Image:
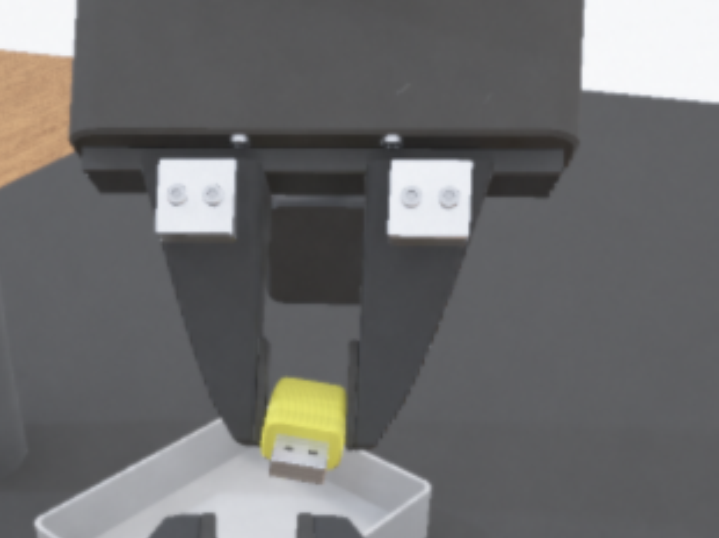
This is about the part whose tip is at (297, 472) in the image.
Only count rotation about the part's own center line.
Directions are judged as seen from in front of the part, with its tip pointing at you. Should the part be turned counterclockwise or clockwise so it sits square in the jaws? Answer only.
Counterclockwise

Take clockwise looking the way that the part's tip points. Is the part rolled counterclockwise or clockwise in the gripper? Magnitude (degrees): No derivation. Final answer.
Counterclockwise, 8.6°

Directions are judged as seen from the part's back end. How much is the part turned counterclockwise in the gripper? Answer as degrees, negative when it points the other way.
8.6
